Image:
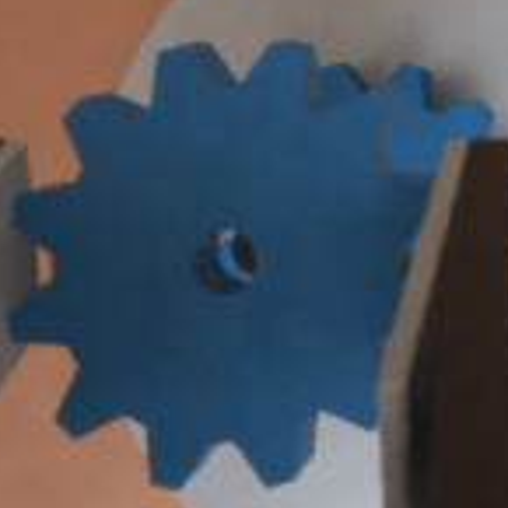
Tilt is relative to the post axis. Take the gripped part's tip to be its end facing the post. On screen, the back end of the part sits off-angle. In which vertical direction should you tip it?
Up
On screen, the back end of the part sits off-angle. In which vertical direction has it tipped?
Down
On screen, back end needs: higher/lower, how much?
Higher, 5°
